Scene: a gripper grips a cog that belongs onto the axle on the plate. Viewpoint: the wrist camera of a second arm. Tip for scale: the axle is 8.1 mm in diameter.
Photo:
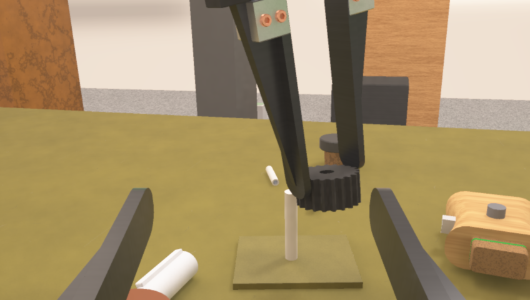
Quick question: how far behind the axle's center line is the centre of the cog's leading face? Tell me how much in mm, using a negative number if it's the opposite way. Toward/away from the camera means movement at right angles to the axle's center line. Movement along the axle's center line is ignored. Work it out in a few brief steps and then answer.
Bottom at [328, 201], axle at [291, 191]
Gap along the axis ≈ 4.8 mm
Pushed straight on, it lands at [328, 209]
Its miss has a component of 16.9 px toward the viewer
Scale that way ≈ 0.67 px/mm
Offset = 16.9 / 0.67 = 25.2 mm
Final answer: -25.2

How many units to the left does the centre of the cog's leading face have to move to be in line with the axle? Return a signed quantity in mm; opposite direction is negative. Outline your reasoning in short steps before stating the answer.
Bottom at [328, 201], axle at [291, 191]
Gap along the axis ≈ 4.8 mm
Pushed straight on, it lands at [328, 209]
Its miss has a component of 37.4 px to the right
Scale that way ≈ 1.68 px/mm
Offset = 37.4 / 1.68 = 22.3 mm
Final answer: +22.3

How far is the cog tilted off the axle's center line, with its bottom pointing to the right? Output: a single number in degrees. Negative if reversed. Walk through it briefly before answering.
Bottom at [328, 201]
10 mm back along its center line: [327, 184]
If it were straight, that would be at [328, 185]
The difference has a component of 1.4 px to the left
At about 1.81 px/mm, that's 1.4 / 1.81 = 0.8 mm
Its rear end leans asin(0.8 / 10) = 5° that way, so its bottom points to the right
Final answer: +5

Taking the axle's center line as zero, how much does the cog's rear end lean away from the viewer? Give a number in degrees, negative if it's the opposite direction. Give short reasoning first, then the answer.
If it were straight, the cog would be seen about 66° from end-on
It's seen about 72° from end-on
Its rear end leans 72 - 66 = 6° away from the viewer, so its bottom points toward the viewer
Final answer: +6

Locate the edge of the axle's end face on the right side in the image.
[297, 191]

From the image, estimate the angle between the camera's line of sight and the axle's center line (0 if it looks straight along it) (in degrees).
68

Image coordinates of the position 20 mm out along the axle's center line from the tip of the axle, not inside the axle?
[290, 161]

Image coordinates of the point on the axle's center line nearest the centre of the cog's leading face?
[291, 184]

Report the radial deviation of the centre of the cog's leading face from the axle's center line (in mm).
33.7
